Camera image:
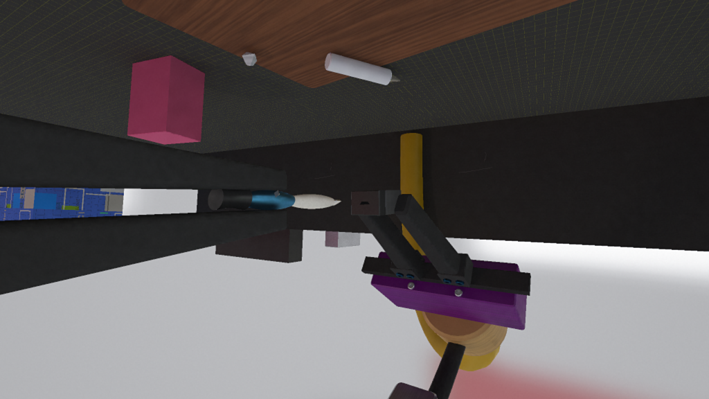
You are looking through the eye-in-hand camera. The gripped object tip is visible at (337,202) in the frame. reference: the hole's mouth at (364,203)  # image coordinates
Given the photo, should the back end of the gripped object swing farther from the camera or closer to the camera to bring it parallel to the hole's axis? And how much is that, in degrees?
closer, 1.4°

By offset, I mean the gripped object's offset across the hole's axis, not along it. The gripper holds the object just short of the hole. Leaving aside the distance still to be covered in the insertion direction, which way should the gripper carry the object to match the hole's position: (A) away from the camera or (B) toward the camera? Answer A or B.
B

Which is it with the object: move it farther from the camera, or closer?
Move it closer to the camera, 6.0 mm.

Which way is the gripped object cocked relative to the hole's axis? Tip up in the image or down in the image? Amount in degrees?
down, 3.0°

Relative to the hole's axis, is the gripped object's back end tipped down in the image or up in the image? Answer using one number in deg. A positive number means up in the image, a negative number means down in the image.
3.0

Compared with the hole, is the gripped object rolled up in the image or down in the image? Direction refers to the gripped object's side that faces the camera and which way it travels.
up

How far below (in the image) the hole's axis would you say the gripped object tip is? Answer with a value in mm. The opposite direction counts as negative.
-1.0
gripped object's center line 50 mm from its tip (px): (240,199)
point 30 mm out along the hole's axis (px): (324,205)
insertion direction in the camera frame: [0.56, -0.02, 0.83]
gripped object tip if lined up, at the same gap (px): (348,204)
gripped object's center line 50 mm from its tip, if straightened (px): (243,207)
